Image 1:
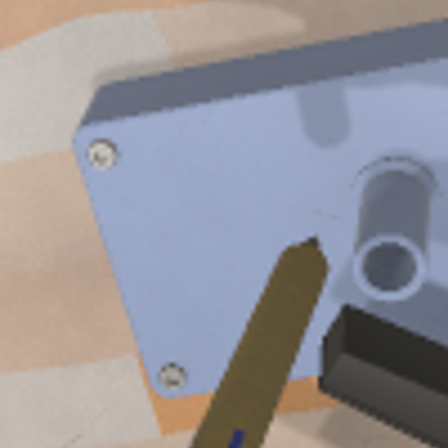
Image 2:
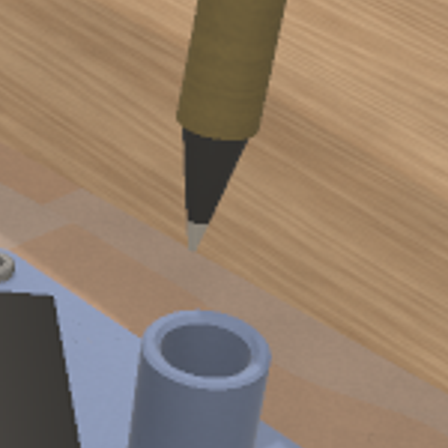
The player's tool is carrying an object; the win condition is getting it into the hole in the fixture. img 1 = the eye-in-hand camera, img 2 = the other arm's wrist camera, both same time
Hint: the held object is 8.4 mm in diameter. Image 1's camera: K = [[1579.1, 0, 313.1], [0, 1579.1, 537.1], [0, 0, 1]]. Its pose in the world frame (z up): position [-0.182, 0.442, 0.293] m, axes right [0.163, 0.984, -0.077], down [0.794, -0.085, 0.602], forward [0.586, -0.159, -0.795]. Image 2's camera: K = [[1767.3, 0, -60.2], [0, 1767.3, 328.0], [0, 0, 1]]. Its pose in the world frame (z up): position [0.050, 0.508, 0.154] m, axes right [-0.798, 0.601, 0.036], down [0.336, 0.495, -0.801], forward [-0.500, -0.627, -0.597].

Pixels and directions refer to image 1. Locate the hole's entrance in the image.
(389, 269)

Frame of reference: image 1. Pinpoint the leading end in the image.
(315, 237)

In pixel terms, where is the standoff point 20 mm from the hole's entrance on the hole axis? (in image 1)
(384, 327)

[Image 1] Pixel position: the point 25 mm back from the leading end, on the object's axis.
(292, 292)

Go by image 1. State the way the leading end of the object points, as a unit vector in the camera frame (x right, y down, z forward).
[0.15, -0.50, 0.85]

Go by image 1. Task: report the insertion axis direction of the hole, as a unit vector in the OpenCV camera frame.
[0.08, -0.60, 0.79]

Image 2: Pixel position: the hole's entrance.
(206, 345)

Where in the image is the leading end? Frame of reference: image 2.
(192, 249)

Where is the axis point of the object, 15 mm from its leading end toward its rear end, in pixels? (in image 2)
(218, 118)

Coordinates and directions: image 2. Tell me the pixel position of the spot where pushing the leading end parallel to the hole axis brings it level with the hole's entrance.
(190, 264)

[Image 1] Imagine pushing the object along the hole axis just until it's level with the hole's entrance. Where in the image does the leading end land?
(316, 232)

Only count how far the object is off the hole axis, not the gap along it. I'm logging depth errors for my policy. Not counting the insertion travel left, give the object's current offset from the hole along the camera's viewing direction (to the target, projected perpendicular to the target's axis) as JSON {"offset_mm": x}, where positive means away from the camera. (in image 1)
{"offset_mm": -5.2}

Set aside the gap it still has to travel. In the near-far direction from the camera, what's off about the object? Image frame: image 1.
It's too near the camera.

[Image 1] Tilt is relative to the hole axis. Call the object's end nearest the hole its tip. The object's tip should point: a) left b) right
a

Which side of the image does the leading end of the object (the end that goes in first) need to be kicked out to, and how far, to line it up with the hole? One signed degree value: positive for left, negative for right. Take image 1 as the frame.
5°

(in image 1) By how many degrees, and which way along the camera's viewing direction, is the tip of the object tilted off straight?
6° away from the camera

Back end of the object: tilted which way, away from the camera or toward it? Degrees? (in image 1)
Toward the camera, 6°

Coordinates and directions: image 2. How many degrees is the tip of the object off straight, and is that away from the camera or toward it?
7°, toward the camera

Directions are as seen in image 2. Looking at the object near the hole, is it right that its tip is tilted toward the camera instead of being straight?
Yes
